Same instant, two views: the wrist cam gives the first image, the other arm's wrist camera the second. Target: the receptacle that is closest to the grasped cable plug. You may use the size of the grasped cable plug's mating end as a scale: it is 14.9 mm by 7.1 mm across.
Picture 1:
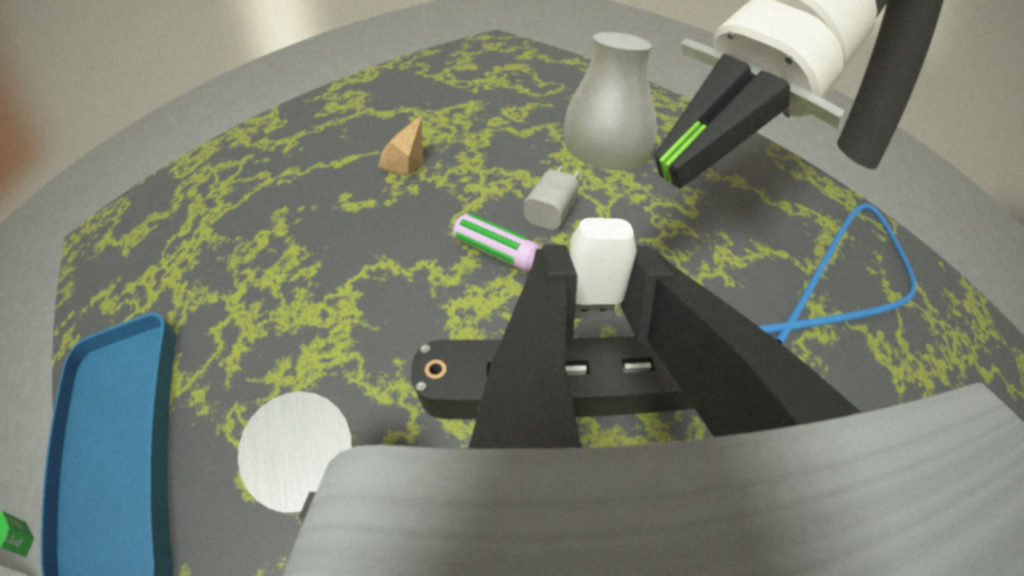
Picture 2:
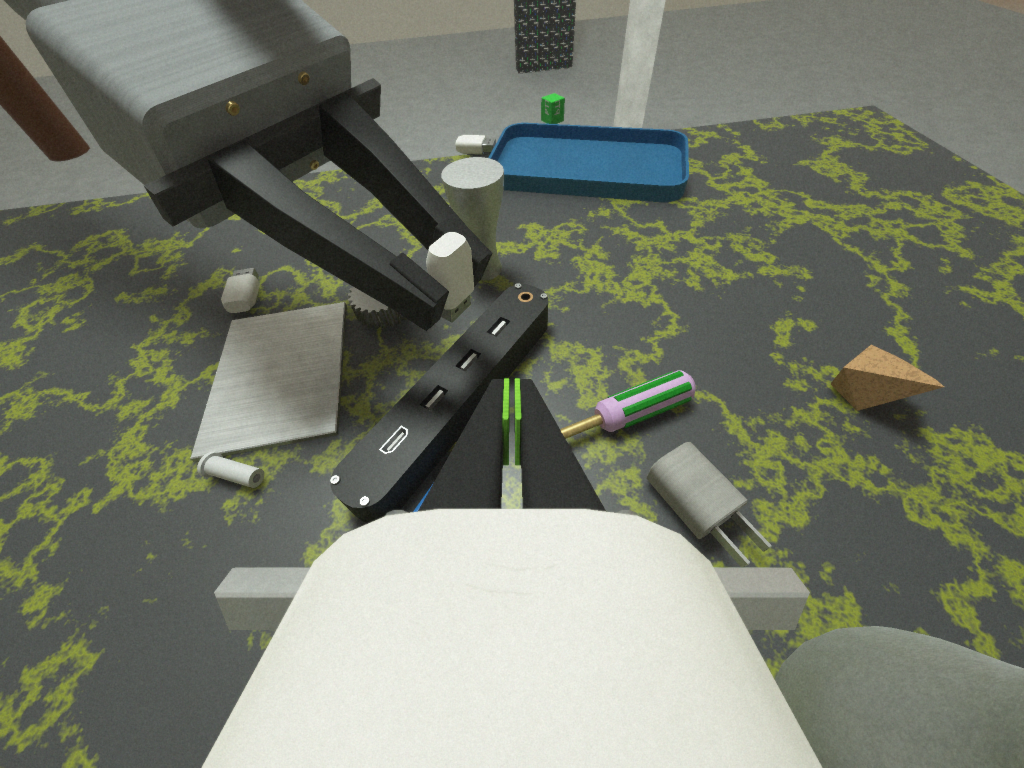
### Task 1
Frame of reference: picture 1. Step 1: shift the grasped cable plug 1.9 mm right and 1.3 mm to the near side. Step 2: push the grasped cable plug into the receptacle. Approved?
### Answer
Not yet. That move goes the wrong way. Tilt the grasped cable plug's top 4° to the near side, pivoting on its leading end. Move the grasped cable plug 1.9 mm left and 1.3 mm to the near side. Then slide it straight in.
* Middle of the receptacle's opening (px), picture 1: (572, 367)
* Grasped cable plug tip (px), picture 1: (590, 312)
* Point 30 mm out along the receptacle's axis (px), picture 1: (581, 328)
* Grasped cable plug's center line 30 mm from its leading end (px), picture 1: (603, 248)
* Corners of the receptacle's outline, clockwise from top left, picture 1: (555, 360), (588, 359), (590, 374), (556, 375)
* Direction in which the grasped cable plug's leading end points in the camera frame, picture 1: [0.00, 0.70, 0.71]
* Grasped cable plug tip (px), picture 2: (456, 310)
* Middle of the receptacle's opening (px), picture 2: (468, 359)
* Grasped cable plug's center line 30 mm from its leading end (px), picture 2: (449, 260)
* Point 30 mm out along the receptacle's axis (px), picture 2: (460, 321)
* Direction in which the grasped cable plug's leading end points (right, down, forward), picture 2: [-0.02, 0.56, 0.83]
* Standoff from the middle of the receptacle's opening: 39.4 mm
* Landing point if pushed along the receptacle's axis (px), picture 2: (466, 363)
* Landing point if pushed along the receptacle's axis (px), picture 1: (577, 366)
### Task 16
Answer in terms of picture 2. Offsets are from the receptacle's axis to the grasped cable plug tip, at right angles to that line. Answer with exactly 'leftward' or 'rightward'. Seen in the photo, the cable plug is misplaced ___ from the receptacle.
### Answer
leftward
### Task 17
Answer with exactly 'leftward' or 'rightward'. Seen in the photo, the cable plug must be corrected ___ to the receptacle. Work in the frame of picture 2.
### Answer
rightward
